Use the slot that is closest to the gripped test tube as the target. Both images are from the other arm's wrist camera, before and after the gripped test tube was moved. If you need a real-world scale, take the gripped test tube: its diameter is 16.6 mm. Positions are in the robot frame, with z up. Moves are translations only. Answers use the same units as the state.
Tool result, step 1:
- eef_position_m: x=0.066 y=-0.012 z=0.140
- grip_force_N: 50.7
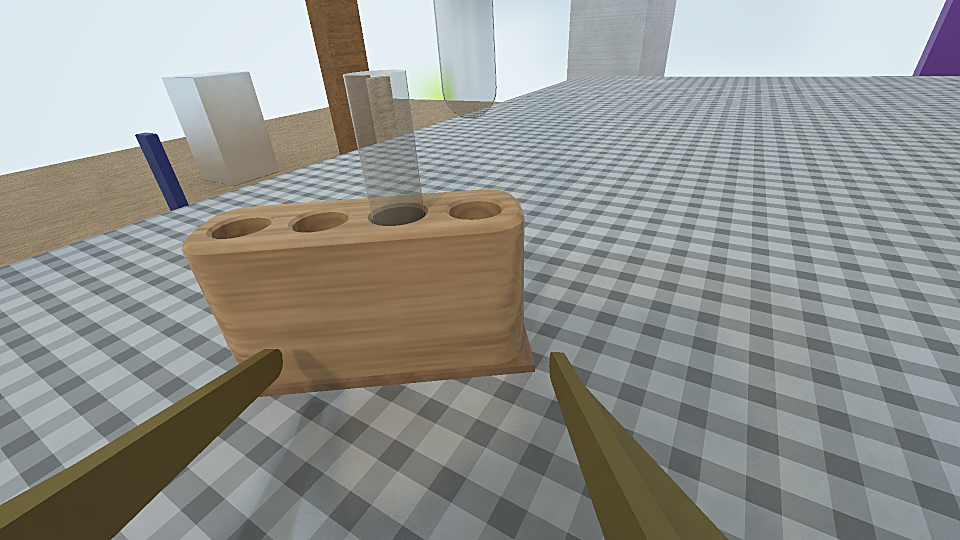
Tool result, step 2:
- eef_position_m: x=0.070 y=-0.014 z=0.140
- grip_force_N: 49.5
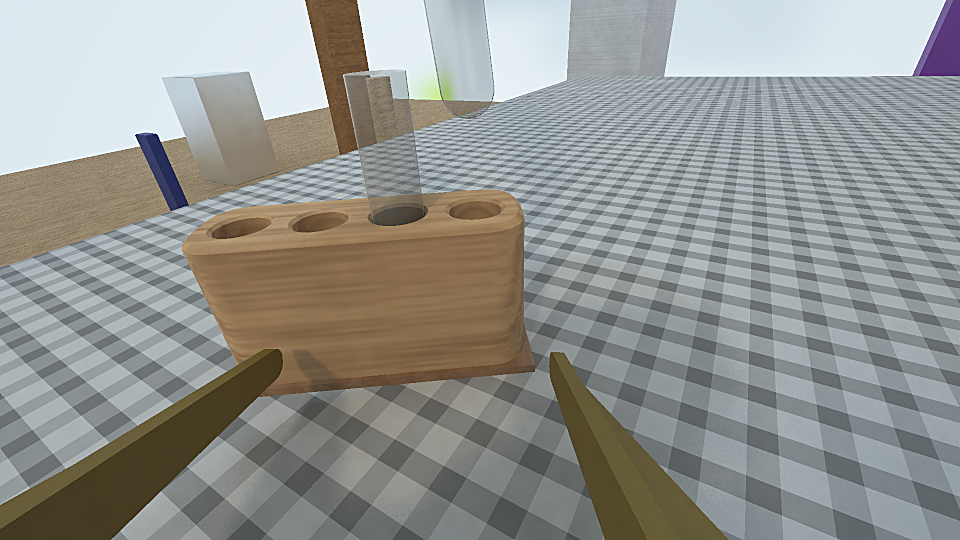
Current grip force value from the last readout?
49.5 N
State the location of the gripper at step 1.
x=0.066 y=-0.012 z=0.140
